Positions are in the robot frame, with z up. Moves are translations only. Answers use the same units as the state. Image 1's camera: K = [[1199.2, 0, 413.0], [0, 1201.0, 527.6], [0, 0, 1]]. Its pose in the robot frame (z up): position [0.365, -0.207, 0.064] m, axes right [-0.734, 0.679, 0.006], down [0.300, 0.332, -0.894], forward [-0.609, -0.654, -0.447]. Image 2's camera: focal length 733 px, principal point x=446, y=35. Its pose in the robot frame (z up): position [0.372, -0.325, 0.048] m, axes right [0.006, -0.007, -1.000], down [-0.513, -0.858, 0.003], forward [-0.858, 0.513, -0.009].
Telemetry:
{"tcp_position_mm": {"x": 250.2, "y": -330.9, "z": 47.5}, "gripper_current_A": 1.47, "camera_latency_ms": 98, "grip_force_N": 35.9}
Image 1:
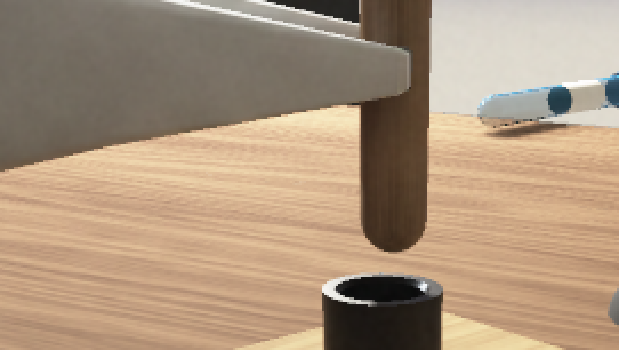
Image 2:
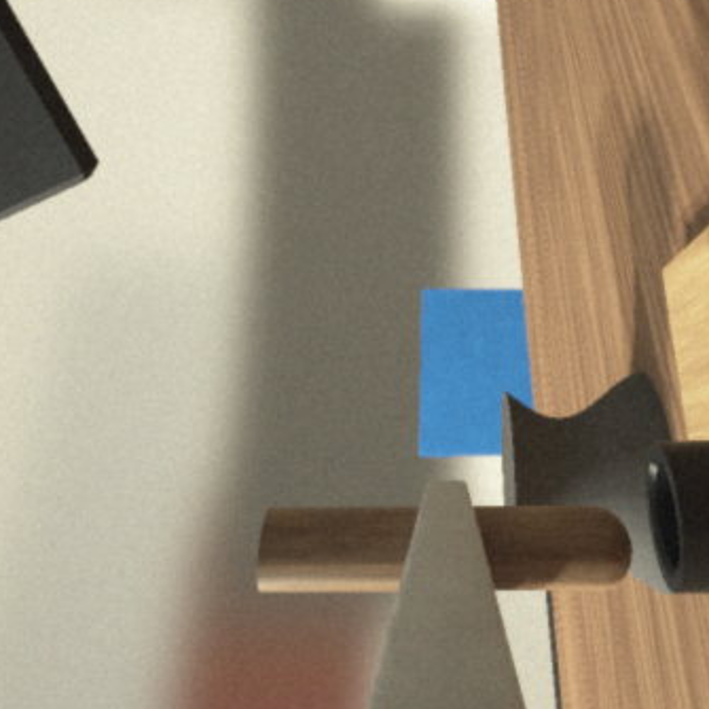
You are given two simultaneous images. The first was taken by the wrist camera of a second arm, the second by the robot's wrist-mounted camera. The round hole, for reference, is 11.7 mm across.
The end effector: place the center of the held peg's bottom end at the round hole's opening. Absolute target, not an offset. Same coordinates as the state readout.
{"x": 255.7, "y": -327.0, "z": 44.0}

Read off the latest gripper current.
1.47 A
